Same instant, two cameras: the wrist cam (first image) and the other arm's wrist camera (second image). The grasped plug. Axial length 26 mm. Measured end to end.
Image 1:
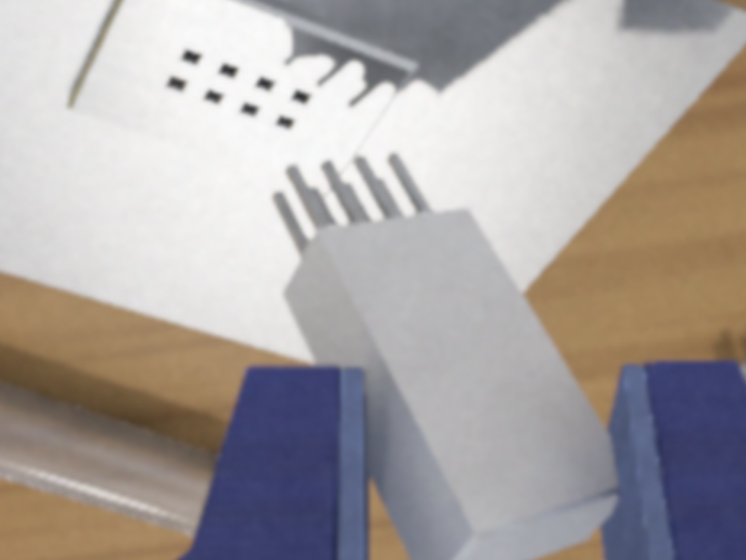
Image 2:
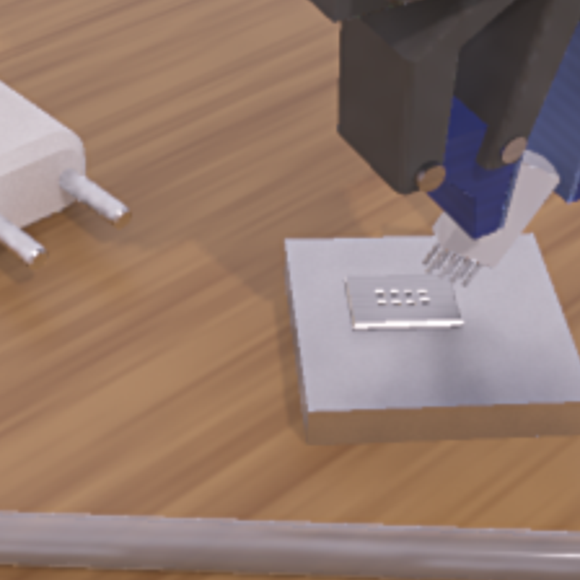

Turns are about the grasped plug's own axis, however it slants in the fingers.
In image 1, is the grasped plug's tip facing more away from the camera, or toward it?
Away
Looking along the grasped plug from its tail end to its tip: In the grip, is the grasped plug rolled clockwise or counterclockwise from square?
Clockwise
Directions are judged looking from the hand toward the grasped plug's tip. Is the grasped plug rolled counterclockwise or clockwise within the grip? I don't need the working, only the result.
Clockwise
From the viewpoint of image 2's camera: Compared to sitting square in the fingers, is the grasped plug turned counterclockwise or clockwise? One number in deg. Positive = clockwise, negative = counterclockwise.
25
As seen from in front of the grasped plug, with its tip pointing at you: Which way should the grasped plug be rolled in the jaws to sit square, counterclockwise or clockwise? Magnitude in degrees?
Clockwise, 25°
